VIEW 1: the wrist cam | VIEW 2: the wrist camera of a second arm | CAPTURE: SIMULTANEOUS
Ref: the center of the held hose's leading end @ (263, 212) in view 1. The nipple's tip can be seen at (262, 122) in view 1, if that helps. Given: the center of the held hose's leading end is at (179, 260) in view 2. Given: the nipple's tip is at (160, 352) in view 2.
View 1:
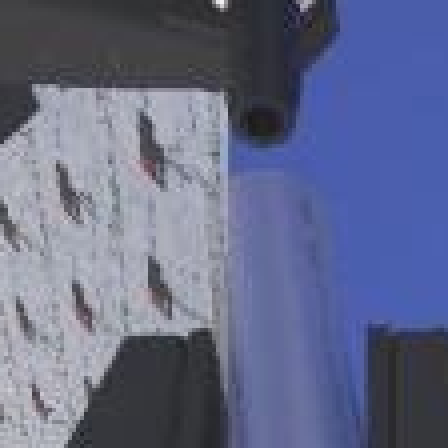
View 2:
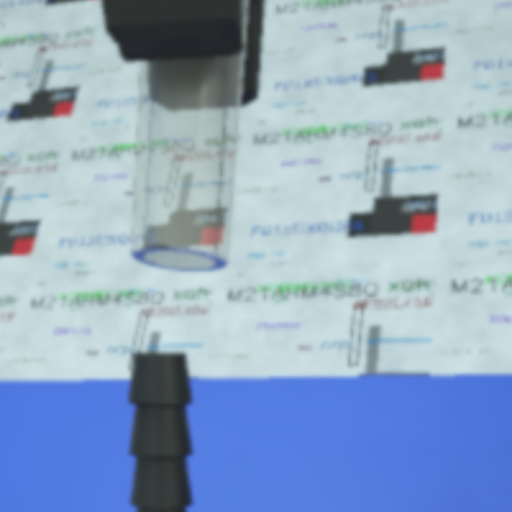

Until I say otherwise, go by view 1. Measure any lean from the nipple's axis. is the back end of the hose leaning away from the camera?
yes

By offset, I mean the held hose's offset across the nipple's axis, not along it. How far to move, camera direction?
3 mm toward the camera.

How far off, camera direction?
3 mm too far from the camera.

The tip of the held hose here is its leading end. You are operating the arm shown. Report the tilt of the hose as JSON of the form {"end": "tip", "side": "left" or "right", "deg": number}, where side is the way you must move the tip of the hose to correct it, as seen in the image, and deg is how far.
{"end": "tip", "side": "right", "deg": 5}

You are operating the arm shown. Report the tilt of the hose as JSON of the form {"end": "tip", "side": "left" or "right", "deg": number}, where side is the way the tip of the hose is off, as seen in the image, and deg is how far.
{"end": "tip", "side": "left", "deg": 5}
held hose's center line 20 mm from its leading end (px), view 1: (282, 358)
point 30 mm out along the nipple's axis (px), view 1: (262, 320)
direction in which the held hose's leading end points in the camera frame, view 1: [-0.16, -0.81, 0.56]
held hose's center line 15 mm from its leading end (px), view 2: (187, 138)
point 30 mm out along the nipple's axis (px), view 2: (157, 106)
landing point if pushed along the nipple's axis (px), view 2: (179, 352)
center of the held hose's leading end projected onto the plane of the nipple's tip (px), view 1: (263, 142)
